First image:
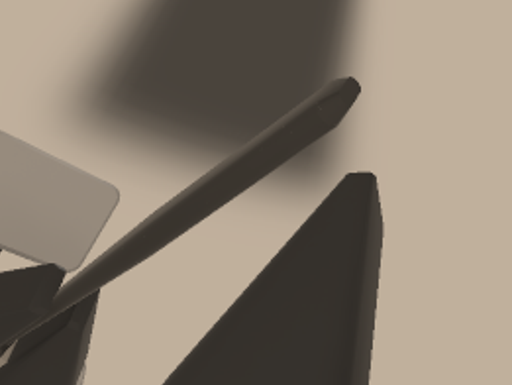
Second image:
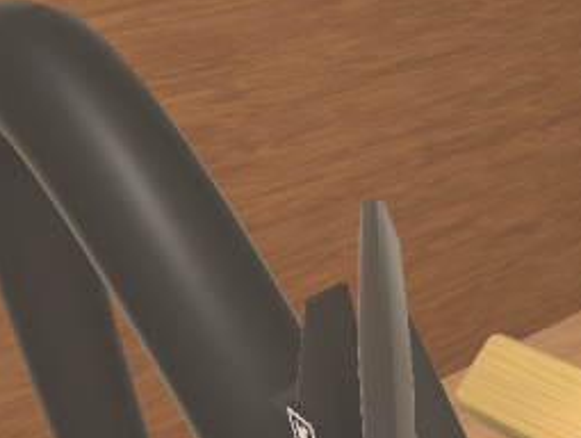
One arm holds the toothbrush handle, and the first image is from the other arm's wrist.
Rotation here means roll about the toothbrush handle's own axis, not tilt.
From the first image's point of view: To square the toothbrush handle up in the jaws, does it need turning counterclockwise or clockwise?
Counterclockwise

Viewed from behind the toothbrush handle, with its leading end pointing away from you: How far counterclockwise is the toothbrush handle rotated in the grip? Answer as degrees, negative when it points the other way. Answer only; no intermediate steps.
18

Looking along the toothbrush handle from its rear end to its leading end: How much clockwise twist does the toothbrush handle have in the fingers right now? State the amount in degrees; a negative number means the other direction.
-18
